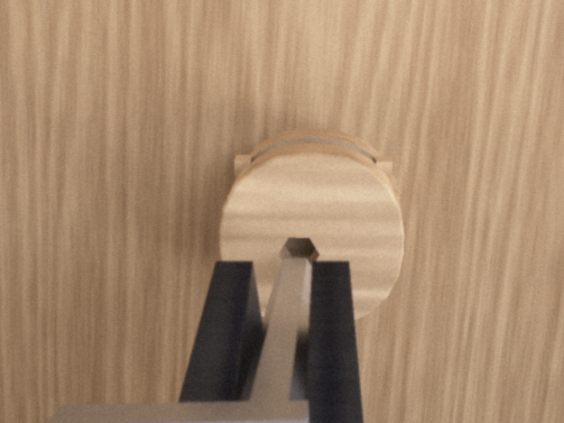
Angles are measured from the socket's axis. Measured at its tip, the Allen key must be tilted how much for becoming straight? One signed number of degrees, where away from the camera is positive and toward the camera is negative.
-15°
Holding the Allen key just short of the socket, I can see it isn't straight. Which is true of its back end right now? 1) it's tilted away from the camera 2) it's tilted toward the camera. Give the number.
2
